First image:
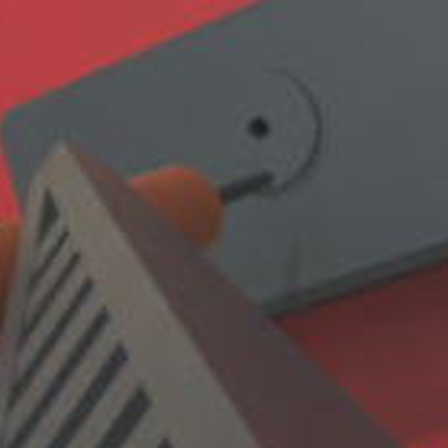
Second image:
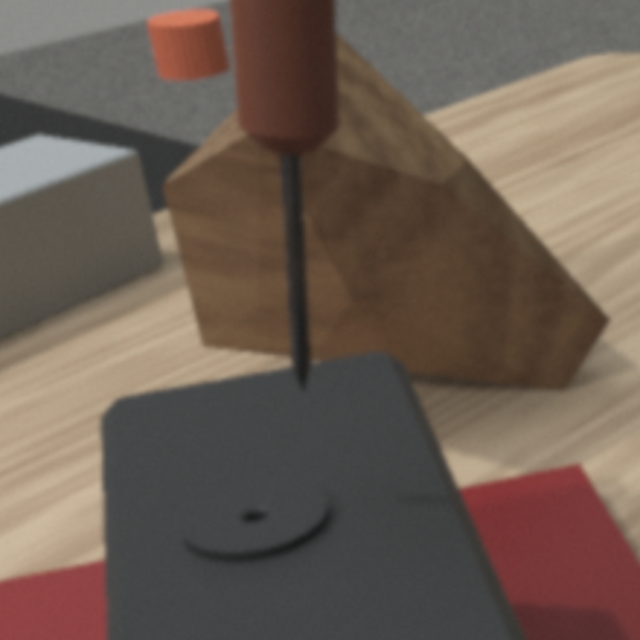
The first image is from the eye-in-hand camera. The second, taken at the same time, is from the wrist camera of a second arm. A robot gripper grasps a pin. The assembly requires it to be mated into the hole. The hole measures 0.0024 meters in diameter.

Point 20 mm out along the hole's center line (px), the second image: (213, 330)
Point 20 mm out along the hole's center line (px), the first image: (183, 126)
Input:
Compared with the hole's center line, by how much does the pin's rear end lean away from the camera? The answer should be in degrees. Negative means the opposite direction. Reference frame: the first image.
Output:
-2.8
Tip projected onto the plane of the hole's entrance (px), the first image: (309, 174)
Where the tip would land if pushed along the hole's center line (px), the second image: (321, 482)
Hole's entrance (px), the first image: (258, 129)
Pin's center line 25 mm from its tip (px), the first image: (184, 210)
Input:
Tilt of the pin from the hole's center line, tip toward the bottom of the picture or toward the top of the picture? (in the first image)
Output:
Up
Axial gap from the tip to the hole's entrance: 10 mm
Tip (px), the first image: (273, 175)
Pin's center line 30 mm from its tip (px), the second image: (287, 86)
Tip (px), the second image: (302, 391)
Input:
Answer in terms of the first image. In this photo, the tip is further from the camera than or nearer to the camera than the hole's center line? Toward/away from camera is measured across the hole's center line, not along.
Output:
Nearer
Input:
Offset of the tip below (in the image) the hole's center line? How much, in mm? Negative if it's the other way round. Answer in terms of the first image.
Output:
5
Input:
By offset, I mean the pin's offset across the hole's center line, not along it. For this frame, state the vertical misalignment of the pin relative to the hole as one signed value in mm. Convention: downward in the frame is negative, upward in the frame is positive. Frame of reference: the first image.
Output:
-5 mm
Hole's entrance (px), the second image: (254, 514)
